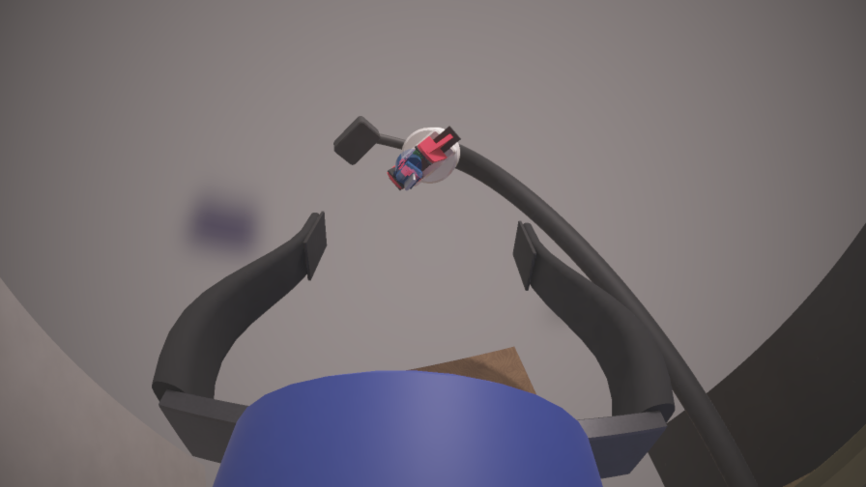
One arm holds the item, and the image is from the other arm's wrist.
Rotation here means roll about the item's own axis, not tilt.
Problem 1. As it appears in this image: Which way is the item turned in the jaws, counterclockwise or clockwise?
Counterclockwise
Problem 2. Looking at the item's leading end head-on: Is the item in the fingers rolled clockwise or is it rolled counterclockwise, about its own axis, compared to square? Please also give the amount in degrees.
8° counterclockwise
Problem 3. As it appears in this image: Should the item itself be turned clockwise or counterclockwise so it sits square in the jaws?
Clockwise
